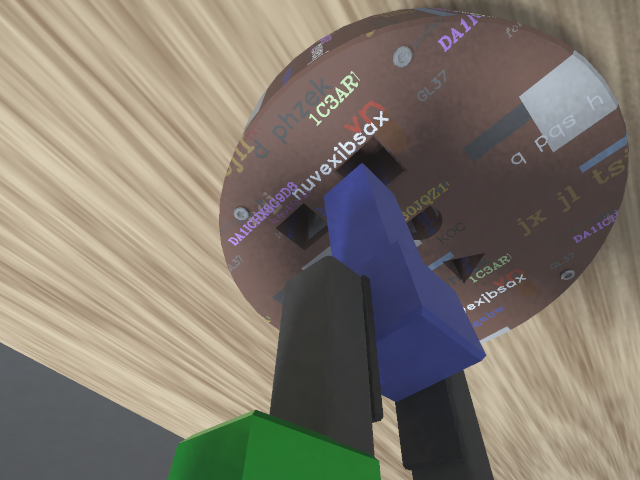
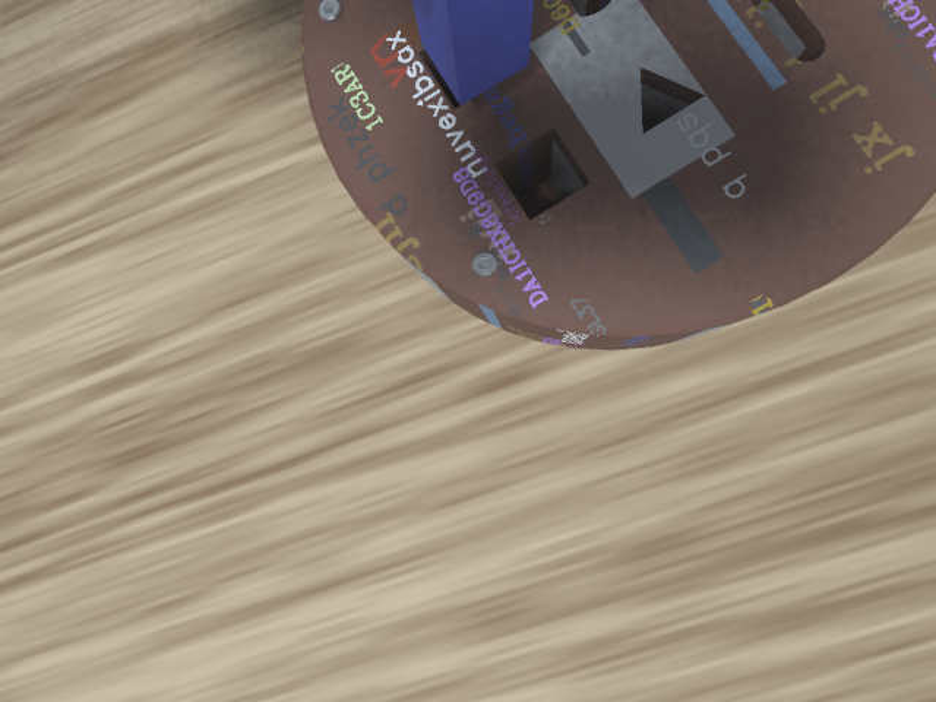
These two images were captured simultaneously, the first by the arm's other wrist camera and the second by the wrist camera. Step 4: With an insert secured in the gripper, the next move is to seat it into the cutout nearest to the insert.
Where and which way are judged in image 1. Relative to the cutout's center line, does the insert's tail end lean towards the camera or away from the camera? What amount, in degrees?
4° away
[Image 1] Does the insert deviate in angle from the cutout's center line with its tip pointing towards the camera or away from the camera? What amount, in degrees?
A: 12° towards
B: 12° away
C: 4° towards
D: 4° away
C
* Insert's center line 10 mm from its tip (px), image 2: [471, 15]
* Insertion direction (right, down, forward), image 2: [0.13, 0.08, 0.99]
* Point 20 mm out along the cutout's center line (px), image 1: [381, 203]
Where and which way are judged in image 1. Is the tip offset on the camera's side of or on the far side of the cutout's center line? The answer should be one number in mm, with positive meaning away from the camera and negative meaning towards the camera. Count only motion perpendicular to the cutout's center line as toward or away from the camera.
2.1
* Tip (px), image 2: [474, 54]
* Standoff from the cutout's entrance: 8.6 mm
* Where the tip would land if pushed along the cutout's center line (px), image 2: [479, 81]
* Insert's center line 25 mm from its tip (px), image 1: [374, 249]
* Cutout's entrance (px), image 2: [467, 58]
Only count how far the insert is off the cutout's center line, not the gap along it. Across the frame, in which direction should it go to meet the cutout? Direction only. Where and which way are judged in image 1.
right
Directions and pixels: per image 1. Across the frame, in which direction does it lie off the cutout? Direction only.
left
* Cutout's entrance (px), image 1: [370, 171]
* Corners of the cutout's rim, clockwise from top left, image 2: [418, 50], [480, 9], [518, 66], [454, 107]
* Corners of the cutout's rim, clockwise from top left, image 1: [336, 171], [374, 137], [405, 171], [367, 201]
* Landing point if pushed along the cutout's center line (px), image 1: [355, 182]
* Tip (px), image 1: [359, 195]
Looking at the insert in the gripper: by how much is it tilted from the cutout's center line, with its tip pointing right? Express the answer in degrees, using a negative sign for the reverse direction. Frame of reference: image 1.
-1
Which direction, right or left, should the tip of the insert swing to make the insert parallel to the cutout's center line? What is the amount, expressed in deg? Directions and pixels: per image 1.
1° right
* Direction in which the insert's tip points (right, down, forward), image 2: [0.06, 0.11, 0.99]
